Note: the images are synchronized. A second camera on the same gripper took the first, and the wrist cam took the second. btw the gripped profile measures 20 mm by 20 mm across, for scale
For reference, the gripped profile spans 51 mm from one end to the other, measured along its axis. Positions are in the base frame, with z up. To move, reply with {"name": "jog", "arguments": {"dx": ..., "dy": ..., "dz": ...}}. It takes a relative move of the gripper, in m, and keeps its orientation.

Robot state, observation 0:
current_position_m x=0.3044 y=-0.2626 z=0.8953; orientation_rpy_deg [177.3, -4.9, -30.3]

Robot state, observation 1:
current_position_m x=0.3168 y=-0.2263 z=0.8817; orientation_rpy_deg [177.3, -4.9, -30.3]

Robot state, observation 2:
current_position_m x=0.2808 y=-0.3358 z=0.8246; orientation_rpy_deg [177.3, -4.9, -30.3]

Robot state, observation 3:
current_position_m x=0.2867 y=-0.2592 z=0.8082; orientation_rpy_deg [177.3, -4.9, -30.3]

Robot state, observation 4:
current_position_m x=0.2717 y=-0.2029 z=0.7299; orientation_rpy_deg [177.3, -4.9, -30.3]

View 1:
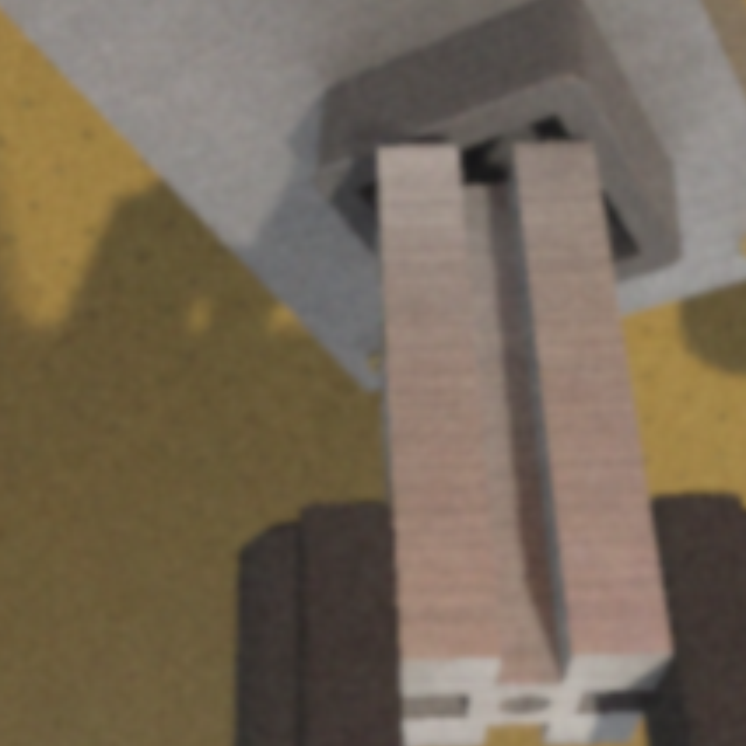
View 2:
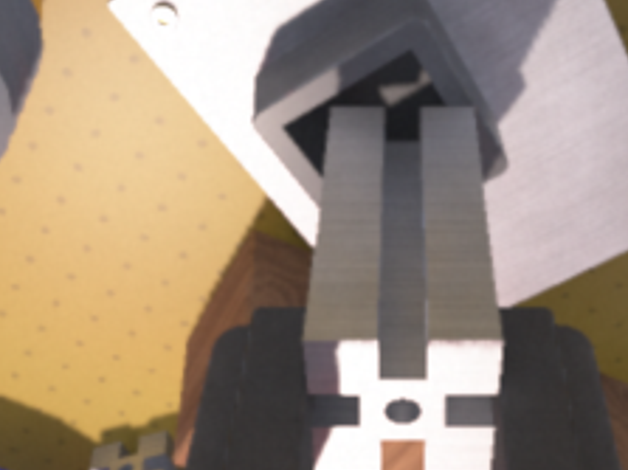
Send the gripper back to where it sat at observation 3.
{"name": "jog", "arguments": {"dx": 0.0150, "dy": -0.0563, "dz": 0.0783}}
